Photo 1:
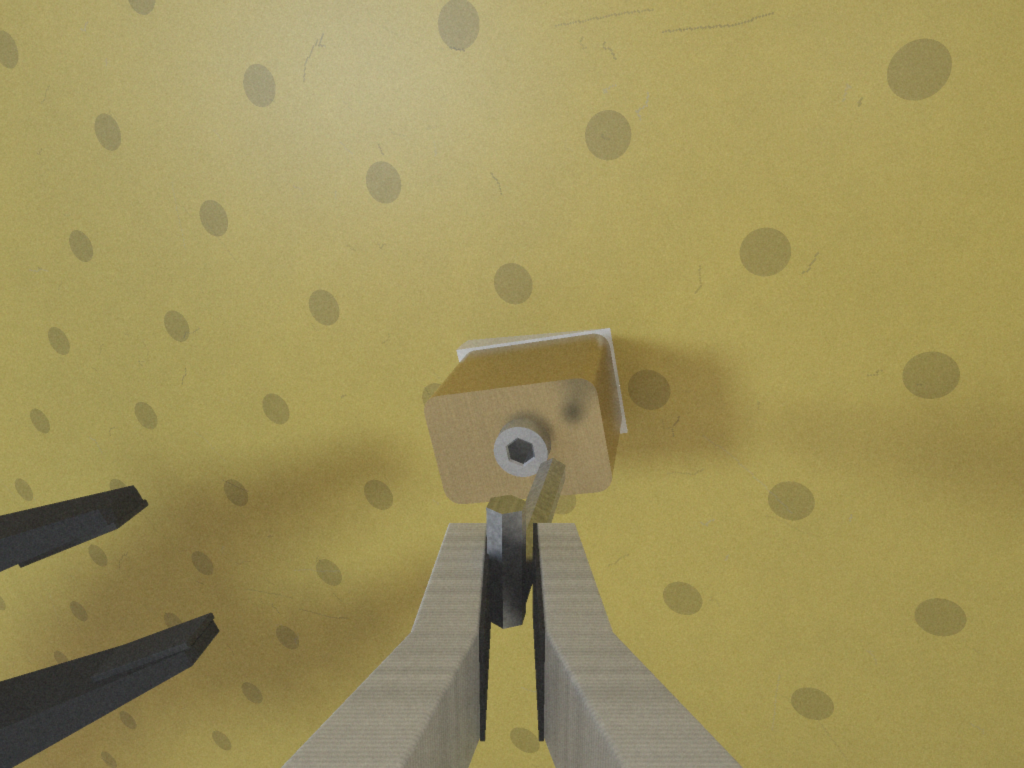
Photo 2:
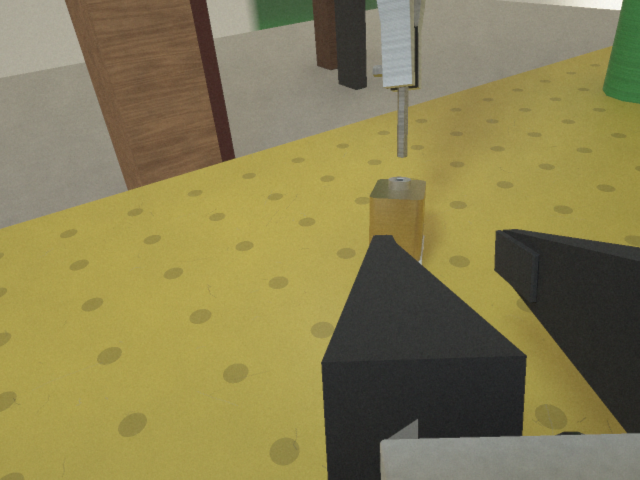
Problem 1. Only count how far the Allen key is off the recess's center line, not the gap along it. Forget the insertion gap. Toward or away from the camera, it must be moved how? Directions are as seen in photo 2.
Toward the camera
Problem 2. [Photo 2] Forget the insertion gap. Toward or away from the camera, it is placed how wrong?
Too far away from the camera
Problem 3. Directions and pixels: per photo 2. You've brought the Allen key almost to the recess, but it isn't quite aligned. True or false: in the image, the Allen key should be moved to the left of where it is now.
True
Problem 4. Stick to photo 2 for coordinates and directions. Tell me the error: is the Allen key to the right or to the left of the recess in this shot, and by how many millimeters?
To the right, 0.8 millimeters
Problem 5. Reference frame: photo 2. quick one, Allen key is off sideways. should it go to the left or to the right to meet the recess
to the left
